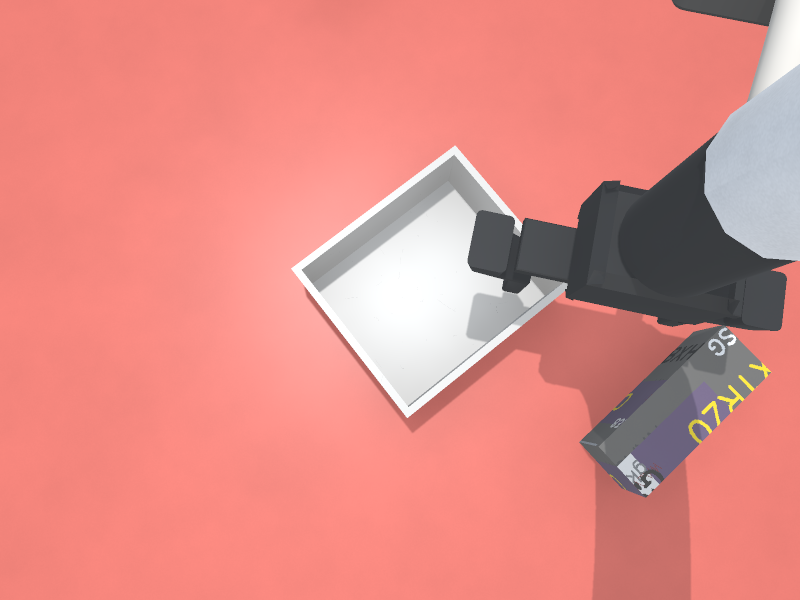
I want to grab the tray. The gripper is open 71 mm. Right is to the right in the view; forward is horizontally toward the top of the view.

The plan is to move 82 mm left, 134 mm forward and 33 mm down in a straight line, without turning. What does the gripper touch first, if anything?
The tray
